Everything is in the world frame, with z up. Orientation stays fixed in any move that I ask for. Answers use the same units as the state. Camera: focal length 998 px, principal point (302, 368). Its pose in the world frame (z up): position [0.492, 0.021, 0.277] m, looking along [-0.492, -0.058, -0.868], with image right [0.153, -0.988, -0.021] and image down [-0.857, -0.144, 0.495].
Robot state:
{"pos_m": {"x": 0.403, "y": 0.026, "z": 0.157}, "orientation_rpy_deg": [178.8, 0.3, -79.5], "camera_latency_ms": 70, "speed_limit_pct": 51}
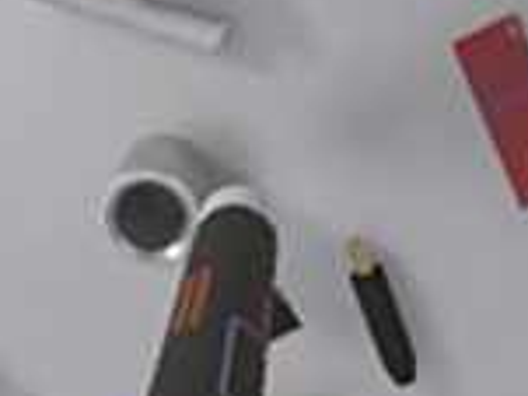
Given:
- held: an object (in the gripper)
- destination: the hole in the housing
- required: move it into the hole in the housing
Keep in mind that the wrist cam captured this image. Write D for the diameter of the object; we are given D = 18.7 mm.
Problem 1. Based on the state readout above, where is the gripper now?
{"x": 0.403, "y": 0.026, "z": 0.157}
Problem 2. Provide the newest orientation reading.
[178.8, 0.3, -79.5]
